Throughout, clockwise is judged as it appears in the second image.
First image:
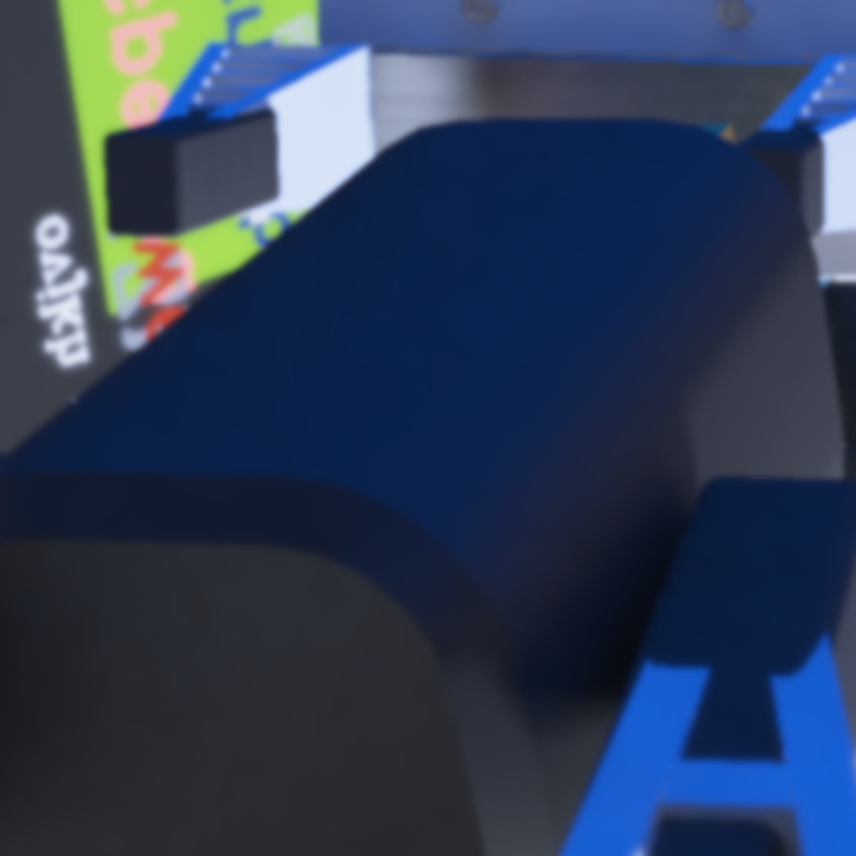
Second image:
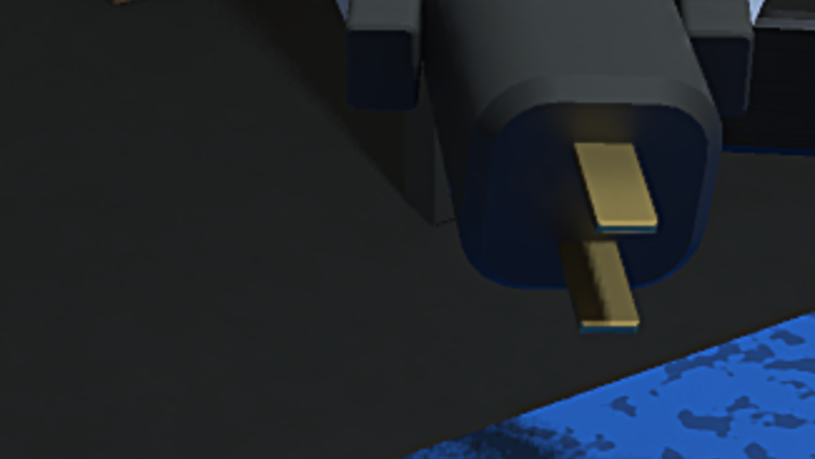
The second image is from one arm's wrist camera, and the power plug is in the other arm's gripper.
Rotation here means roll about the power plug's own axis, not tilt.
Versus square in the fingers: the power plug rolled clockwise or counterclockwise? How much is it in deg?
5.8 degrees clockwise
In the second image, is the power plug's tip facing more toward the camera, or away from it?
Toward
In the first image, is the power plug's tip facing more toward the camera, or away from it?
Away
